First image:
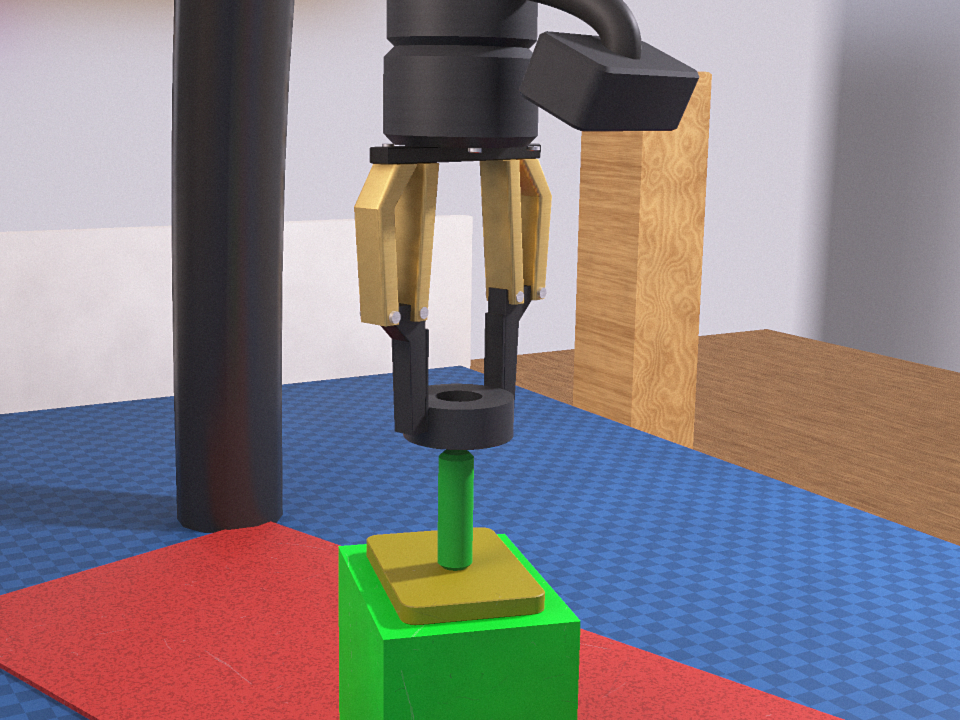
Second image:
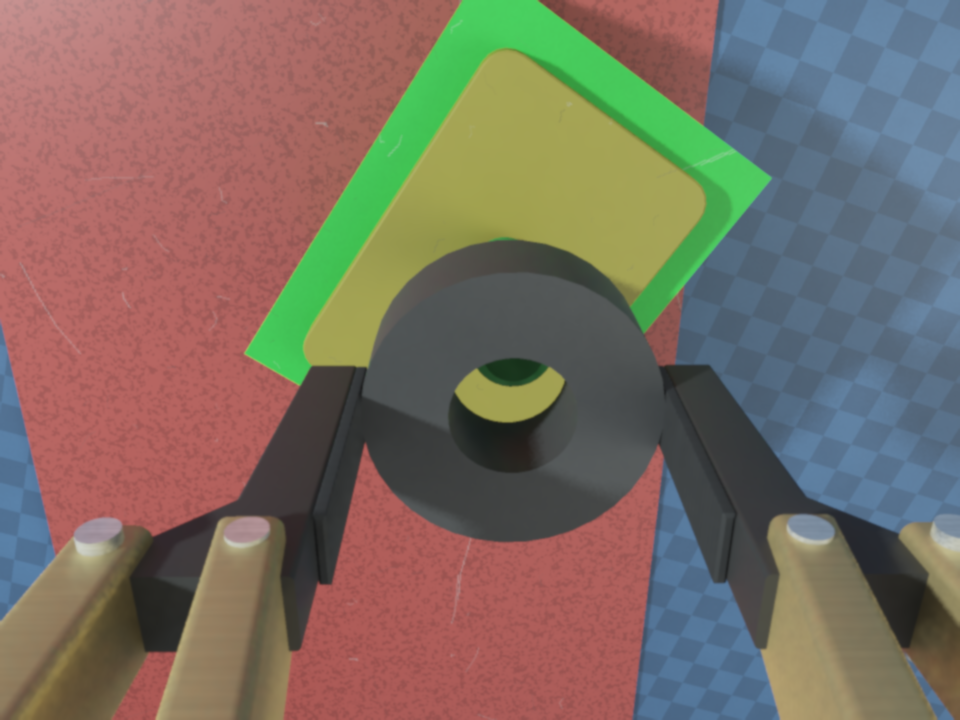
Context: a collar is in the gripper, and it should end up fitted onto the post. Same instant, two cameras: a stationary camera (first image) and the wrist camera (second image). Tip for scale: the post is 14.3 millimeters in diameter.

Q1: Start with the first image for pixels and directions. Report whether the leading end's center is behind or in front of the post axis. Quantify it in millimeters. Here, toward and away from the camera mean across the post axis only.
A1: behind, 0.9 mm
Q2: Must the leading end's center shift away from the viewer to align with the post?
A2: no
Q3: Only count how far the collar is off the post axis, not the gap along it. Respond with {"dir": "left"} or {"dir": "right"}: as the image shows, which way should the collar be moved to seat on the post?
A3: {"dir": "left"}
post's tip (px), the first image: [456, 451]
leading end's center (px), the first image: [458, 435]
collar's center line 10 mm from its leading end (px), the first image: [458, 411]
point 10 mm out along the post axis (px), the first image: [456, 427]
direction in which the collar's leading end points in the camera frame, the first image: [-0.01, 0.98, 0.21]
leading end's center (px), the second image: [508, 370]
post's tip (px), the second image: [513, 354]
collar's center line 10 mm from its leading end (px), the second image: [511, 398]
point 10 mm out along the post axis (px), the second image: [516, 379]
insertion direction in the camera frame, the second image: [-0.01, -0.41, 0.91]
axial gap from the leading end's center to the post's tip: 6.6 mm
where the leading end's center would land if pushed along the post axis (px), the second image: [506, 354]
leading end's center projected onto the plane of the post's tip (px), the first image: [458, 451]
